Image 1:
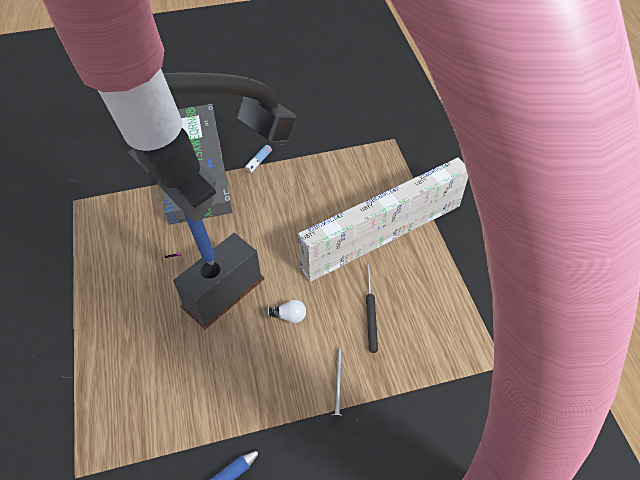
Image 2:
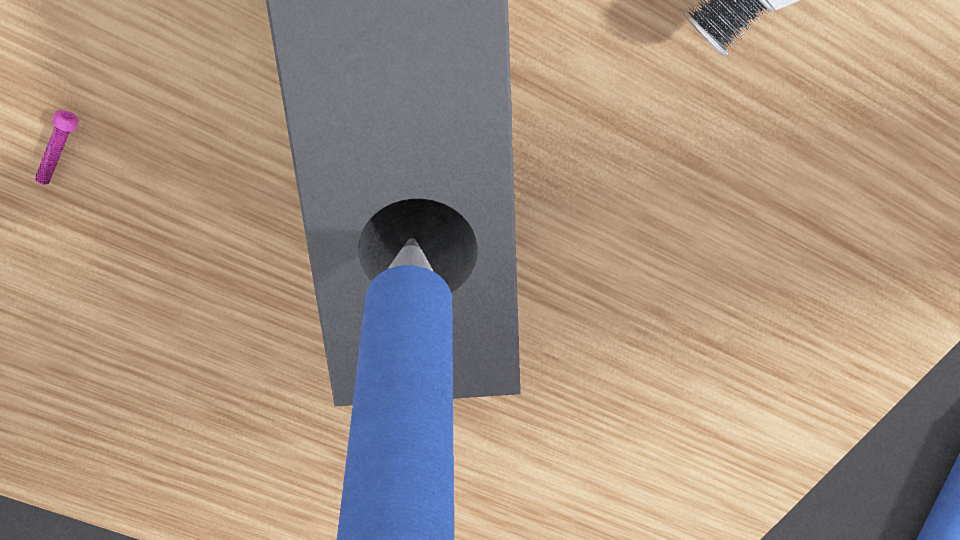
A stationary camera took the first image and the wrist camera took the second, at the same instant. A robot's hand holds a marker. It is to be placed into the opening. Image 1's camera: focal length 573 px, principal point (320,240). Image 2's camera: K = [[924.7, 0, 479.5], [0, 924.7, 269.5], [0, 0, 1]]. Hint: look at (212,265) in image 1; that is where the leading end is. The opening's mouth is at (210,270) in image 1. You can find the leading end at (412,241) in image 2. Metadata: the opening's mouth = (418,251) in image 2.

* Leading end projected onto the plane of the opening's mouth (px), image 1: (212,267)
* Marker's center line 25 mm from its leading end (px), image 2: (406,343)
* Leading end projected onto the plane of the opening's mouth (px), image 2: (412,232)
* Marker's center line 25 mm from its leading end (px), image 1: (206,251)
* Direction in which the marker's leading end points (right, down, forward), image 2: [-0.03, -0.57, 0.82]

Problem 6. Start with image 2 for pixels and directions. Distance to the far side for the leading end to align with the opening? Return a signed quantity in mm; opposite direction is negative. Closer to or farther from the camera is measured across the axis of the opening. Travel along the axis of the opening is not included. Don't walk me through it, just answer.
+3.6

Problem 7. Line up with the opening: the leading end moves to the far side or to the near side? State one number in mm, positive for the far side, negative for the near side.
+3.6

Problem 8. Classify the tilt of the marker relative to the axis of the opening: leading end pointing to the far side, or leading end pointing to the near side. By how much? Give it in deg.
3° to the near side
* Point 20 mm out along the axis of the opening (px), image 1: (206,258)
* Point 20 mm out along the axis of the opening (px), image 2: (416,323)
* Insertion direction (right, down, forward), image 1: [0.01, 0.59, 0.81]

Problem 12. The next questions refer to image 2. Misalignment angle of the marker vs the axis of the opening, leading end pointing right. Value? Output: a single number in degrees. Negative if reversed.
+1

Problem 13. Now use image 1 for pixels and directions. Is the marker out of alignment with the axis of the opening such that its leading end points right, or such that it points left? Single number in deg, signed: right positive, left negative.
+3

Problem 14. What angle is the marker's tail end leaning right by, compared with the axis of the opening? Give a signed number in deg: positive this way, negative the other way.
-3
